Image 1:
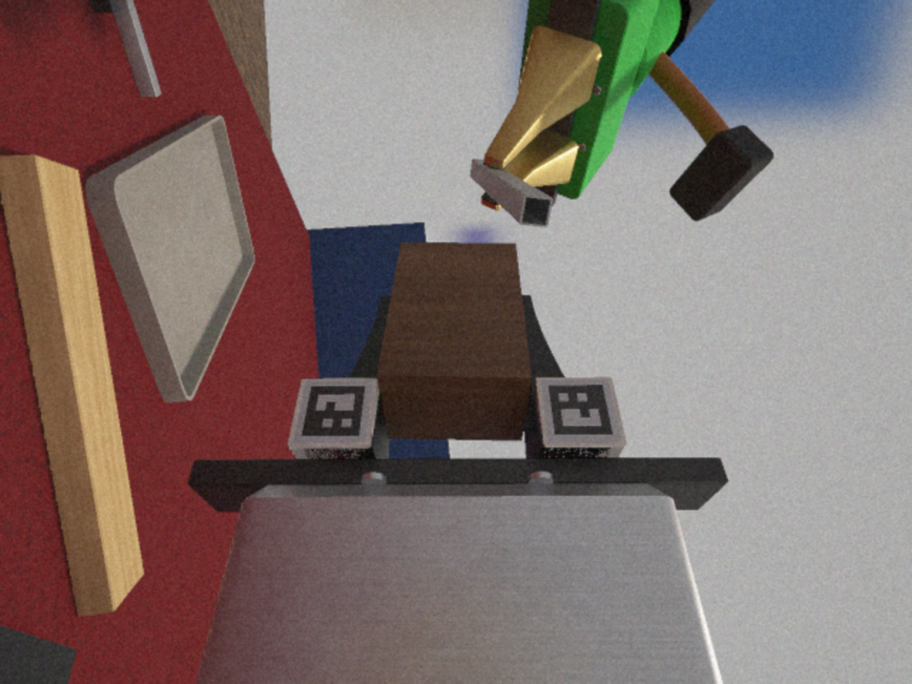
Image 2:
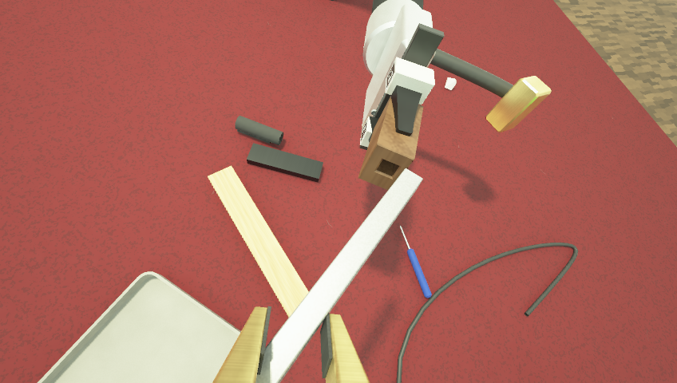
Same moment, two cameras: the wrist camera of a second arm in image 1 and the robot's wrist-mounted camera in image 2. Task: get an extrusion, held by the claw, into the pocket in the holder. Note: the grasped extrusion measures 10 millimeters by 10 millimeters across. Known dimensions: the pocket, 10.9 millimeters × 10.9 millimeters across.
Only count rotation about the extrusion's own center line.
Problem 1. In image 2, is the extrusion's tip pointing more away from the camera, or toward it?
Away

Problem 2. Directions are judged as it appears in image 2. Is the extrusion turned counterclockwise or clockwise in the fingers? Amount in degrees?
Counterclockwise, 11°

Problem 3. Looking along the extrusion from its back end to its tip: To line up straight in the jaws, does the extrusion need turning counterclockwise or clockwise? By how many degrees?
Clockwise, 11°
